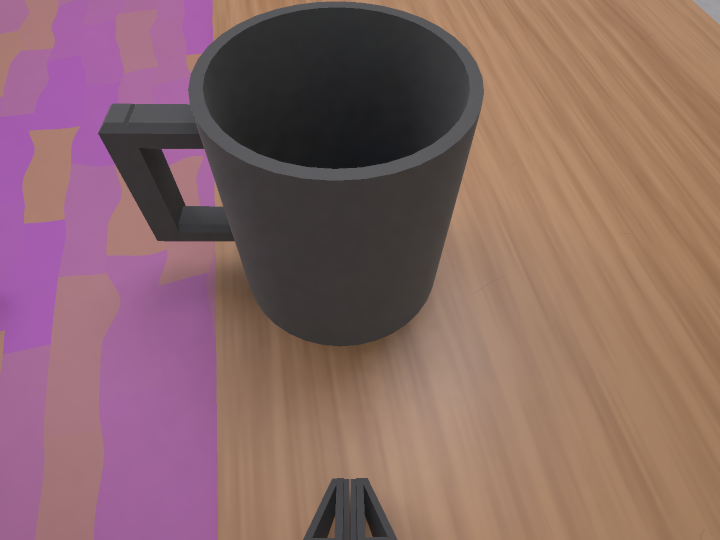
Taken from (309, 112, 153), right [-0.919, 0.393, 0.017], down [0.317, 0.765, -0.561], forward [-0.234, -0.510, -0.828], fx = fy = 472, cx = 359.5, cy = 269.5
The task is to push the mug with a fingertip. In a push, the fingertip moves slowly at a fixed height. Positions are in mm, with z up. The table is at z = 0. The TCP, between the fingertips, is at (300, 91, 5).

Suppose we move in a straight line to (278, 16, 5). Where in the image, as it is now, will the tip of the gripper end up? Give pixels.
(327, 268)

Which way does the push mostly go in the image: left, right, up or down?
up

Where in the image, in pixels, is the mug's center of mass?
(322, 200)

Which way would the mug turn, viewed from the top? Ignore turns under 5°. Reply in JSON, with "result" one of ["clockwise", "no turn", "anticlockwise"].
{"result": "no turn"}
